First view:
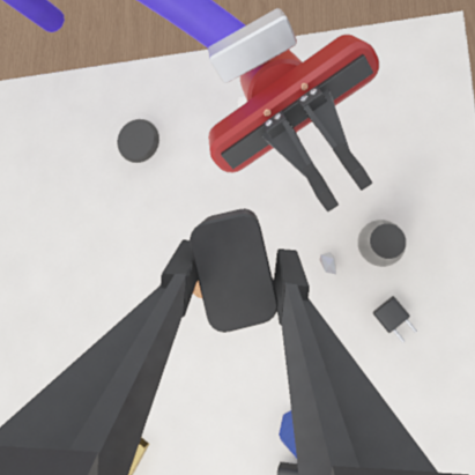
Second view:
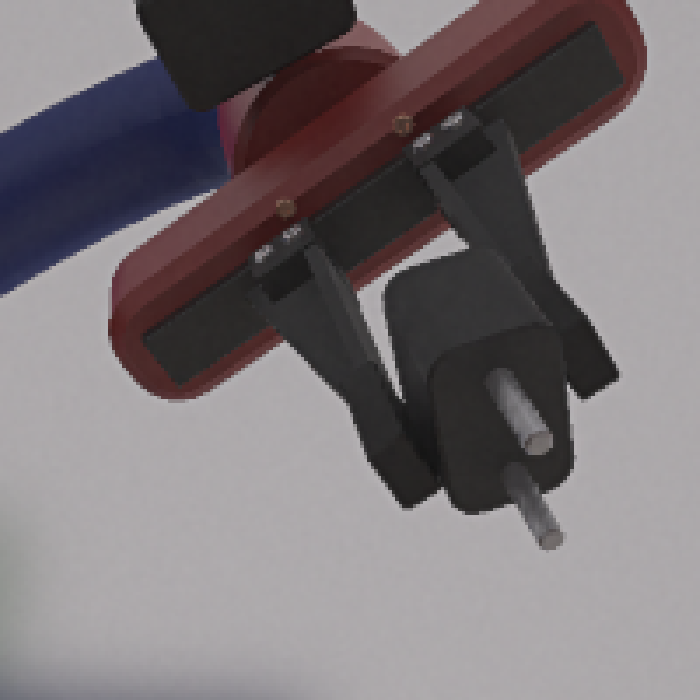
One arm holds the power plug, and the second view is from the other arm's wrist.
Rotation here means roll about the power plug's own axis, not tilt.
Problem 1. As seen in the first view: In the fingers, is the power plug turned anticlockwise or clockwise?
Anticlockwise
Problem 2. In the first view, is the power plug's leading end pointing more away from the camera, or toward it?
Away
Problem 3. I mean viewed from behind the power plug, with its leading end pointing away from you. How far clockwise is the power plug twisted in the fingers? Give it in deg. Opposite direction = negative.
-18.9
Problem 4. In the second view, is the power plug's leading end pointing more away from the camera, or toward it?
Toward
